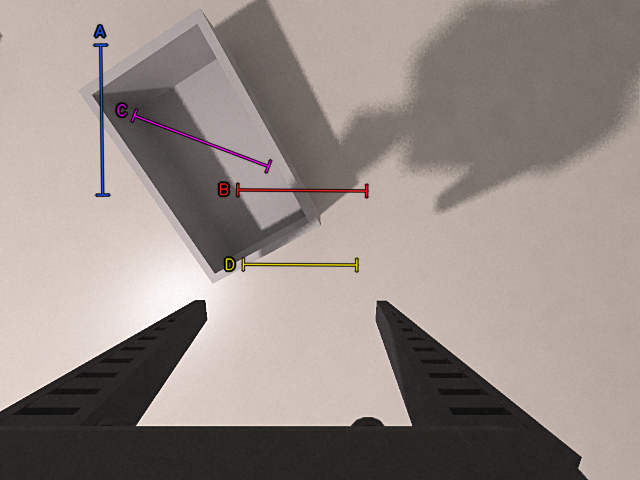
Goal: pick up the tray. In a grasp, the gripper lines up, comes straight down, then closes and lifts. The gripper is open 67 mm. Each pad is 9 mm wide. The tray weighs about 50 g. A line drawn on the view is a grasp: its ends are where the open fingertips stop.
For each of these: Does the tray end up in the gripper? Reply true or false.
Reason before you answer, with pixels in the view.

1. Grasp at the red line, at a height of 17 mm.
Open fingertips: (237, 189) and (366, 191)
Way in: clear.
The fingers overlap it by 16 mm from their tips.
Width at the pads: 9 mm
Once gripped, the pads press on it head-on.
Weight: about 50 g
Center of mass: (222, 163), 43 mm horizontally from the middle of where it's gripped
The pads can hold that.
Answer: true
